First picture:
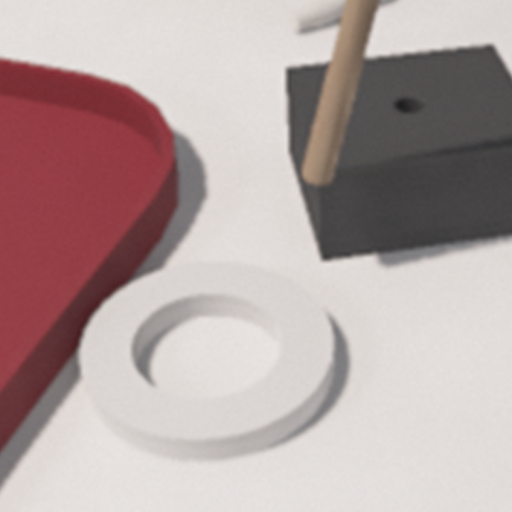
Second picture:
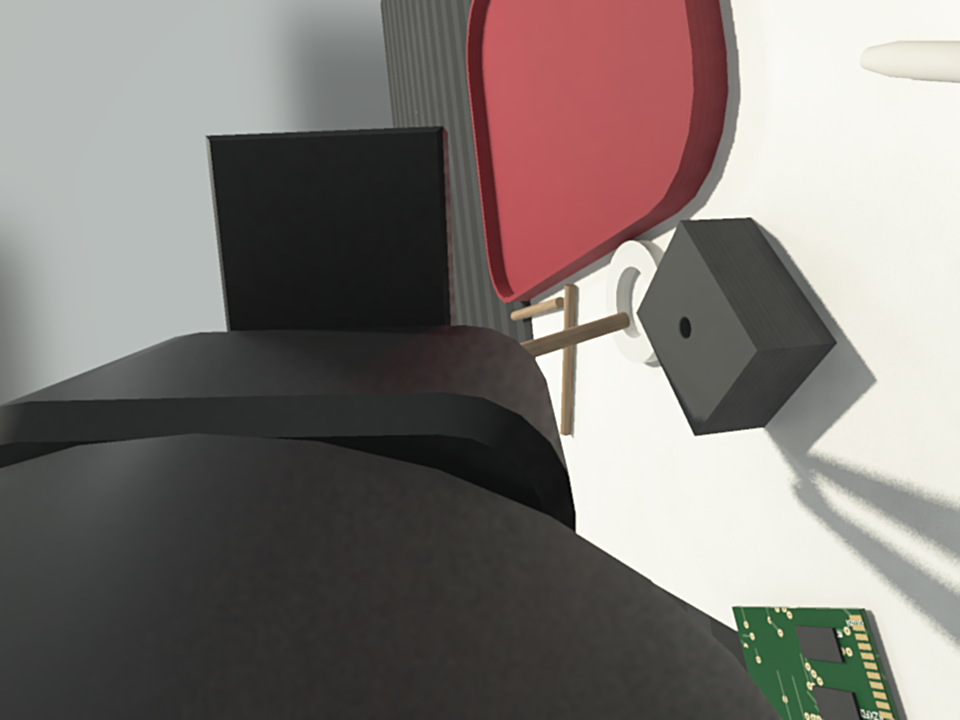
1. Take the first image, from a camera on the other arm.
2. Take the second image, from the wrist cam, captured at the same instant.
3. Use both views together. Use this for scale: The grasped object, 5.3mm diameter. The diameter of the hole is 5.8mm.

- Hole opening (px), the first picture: (409,104)
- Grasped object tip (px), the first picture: (316,175)
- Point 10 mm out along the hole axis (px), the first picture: (410,59)
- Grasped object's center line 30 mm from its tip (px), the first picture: (356,26)
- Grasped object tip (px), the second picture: (624,319)
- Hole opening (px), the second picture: (684,328)
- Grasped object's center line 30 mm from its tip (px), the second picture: (540,346)
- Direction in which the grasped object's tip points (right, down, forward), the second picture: [0.89, -0.27, 0.36]
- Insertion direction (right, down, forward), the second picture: [0.97, -0.08, 0.24]
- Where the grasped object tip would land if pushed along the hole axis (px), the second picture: (630,319)
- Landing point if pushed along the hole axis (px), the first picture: (317,184)

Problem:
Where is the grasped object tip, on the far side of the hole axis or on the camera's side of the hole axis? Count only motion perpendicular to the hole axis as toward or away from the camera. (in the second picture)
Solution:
Far side

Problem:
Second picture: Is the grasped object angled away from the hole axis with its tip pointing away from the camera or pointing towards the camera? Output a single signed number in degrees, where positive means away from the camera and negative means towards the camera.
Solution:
7.7

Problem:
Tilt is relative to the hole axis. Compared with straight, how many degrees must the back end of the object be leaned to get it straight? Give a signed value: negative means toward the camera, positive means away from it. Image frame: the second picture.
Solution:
+7.7°

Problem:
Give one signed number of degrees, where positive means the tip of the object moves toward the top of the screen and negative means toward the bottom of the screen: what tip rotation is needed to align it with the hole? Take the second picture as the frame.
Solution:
-11.2

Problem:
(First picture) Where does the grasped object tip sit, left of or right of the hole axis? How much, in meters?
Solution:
Left, 0.0168 m

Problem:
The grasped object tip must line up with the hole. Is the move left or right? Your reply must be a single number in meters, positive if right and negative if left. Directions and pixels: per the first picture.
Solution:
0.0168
